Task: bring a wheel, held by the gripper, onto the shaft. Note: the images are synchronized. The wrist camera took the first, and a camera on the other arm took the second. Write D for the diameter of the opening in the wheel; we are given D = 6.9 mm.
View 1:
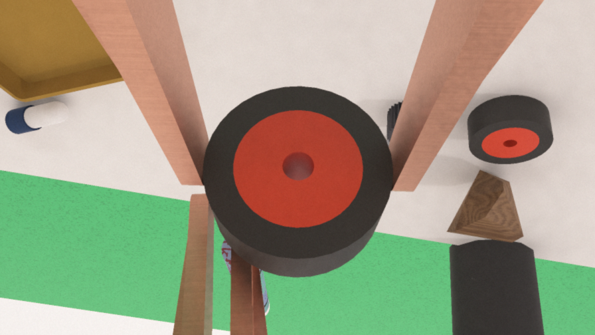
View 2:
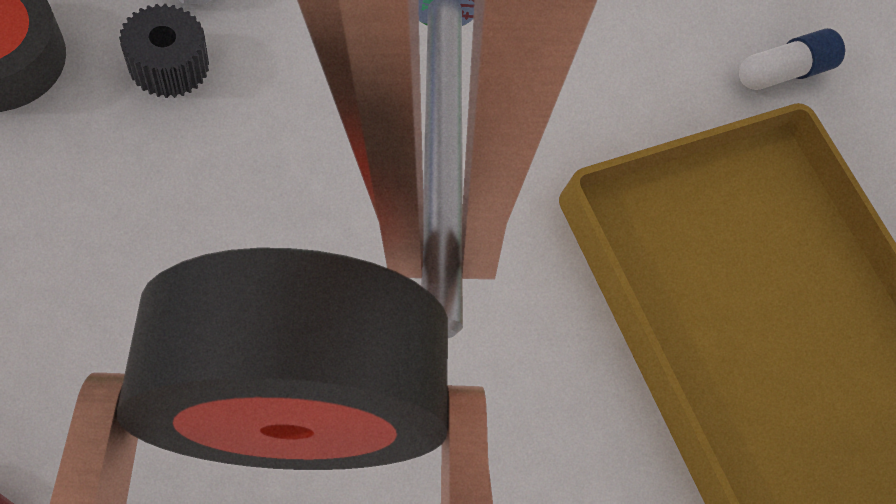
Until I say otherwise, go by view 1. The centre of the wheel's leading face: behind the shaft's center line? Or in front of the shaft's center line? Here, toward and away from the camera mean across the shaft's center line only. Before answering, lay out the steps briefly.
View 1: leading end at [297, 194], shaft at [217, 171]
View 2: leading end at [299, 316], shaft at [441, 333]
Let g be the gap along the axis, d the offset away from view 1's camera, and s the offset to the right in view 1
s ≈ 18.8 mm
In view 1 it looks -10.9 mm out along the axis: 0.44 g + 0.89 d - 0.14 s = -10.9
In view 2 it looks -2.2 mm out along the axis: 0.92 g + 0.38 d + 0.04 s = -2.2
Solving: g = 0.8 mm, d = -9.7 mm
So: In front
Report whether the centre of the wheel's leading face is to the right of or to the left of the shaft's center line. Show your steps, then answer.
Leading end at [297, 194], shaft at [217, 171]
Gap along the axis ≈ 0.8 mm
Pushed straight on, it lands at [297, 195]
Its miss has a component of 75.9 px to the right
Scale that way ≈ 4.03 px/mm
Offset = 75.9 / 4.03 = 18.8 mm
So: Right
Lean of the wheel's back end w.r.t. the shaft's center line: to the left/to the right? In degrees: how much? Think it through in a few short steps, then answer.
Leading end at [297, 194]
10 mm back along its center line: [297, 177]
If it were straight, that would be at [297, 177]
The difference has a component of 0.0 px to the left
At about 4.37 px/mm, that's 0.0 / 4.37 = 0.0 mm
Its back end leans asin(0.0 / 10) = 0° that way
So: 0°
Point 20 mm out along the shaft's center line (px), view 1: [205, 132]
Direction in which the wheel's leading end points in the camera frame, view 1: [-0.01, 0.43, 0.90]
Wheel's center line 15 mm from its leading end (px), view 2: [288, 422]
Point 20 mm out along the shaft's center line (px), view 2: [439, 470]
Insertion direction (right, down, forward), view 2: [0.00, -0.88, 0.48]
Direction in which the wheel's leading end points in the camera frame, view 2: [0.00, -0.88, 0.48]
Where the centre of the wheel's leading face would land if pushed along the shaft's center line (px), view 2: [299, 311]
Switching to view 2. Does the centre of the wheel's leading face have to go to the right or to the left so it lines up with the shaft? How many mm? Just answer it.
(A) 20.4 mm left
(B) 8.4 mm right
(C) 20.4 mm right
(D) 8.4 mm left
C
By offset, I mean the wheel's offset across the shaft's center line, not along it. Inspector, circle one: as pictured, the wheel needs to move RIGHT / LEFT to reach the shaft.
Right
